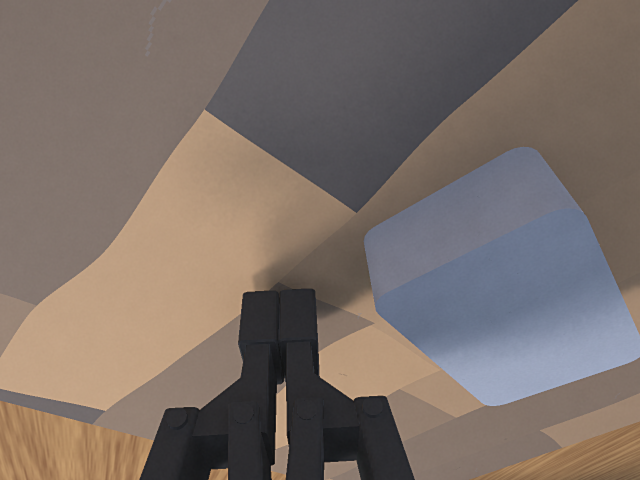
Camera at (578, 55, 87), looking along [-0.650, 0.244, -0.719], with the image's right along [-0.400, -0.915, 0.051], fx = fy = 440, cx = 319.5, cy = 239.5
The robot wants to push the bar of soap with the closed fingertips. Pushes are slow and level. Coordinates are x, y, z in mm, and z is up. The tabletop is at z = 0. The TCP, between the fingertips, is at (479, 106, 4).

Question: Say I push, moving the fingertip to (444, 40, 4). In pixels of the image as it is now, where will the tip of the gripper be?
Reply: (512, 315)

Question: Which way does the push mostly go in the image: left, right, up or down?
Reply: right

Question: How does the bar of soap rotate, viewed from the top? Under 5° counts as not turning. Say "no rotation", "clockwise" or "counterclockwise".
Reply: counterclockwise

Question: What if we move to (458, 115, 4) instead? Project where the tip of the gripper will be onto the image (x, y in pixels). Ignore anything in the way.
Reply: (286, 353)

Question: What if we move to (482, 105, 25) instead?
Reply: (279, 368)
